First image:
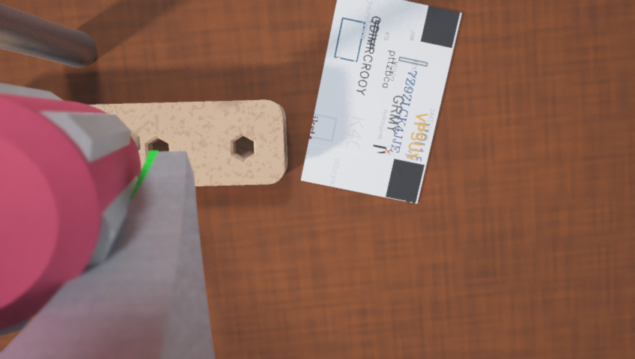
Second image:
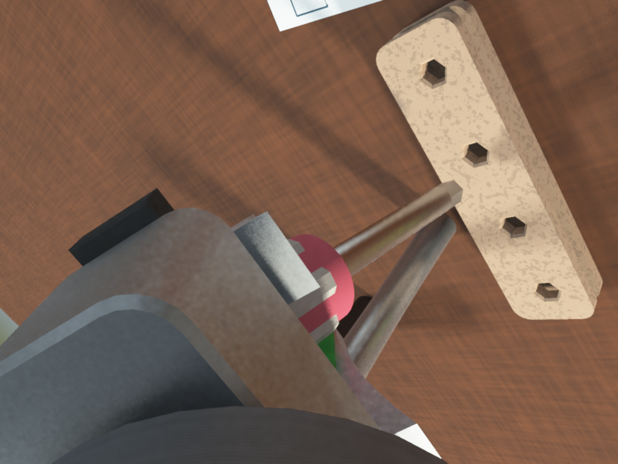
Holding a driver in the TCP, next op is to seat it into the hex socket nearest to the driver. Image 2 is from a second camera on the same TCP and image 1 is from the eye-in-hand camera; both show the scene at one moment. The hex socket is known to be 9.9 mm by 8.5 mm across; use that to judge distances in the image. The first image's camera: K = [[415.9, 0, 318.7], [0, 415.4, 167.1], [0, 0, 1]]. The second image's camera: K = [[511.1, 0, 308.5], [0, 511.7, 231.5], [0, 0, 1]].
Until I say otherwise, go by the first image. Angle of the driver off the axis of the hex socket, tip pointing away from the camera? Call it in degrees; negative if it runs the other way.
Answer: +17

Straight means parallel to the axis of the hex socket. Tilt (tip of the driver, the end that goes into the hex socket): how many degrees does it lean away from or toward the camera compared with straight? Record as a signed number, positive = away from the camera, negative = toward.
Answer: 17°

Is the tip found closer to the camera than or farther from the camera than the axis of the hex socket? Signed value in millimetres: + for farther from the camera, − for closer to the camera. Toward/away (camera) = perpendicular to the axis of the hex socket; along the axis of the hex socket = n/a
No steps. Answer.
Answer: +3.2

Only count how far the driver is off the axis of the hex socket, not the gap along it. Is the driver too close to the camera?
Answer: No.
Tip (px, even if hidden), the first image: (128, 143)
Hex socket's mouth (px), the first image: (157, 150)
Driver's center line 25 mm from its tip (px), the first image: (116, 148)
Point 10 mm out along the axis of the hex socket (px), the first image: (147, 151)
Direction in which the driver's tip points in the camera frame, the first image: [-0.29, -0.12, 0.95]
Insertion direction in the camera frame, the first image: [0.00, -0.11, 0.99]
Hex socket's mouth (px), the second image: (474, 154)
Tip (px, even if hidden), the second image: (452, 191)
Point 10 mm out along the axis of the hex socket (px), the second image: (465, 168)
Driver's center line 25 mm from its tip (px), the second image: (417, 214)
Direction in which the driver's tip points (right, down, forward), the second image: [0.66, -0.35, 0.67]
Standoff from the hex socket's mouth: 18.0 mm
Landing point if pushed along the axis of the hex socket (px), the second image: (469, 165)
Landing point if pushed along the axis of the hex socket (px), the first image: (148, 140)

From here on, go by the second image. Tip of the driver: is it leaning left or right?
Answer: Right.

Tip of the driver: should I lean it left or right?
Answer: Left.
